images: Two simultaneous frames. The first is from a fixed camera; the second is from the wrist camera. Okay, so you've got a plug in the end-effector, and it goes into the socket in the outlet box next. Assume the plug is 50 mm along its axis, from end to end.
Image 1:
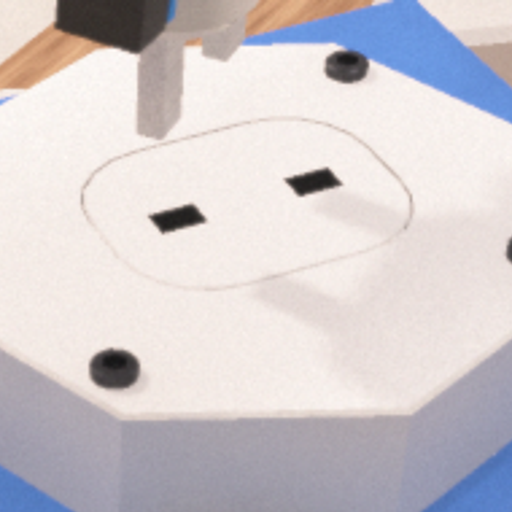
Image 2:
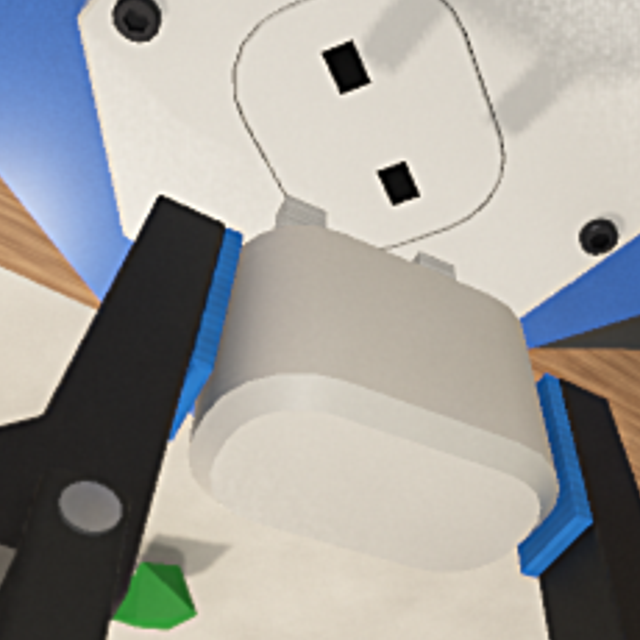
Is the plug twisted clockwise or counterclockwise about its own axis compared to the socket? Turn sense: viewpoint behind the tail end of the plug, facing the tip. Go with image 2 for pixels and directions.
counterclockwise
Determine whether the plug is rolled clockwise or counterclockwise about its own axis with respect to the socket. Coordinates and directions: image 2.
counterclockwise
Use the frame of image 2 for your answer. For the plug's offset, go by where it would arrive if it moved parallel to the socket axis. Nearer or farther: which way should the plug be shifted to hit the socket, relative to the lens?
Nearer
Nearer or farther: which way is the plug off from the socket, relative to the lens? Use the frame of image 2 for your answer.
Farther
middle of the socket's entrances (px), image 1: (246, 200)
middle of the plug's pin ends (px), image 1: (191, 89)
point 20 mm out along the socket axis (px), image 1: (255, 77)
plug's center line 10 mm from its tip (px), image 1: (194, 24)
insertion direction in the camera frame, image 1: [0.03, 0.68, 0.73]
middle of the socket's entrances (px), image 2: (373, 128)
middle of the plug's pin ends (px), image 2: (367, 238)
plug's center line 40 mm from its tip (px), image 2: (377, 435)
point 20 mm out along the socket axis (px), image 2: (378, 198)
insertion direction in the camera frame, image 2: [-0.05, -0.69, 0.73]
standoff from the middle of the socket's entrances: 17.5 mm
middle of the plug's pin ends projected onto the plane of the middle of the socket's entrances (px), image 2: (364, 176)
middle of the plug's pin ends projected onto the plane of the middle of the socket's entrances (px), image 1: (185, 195)
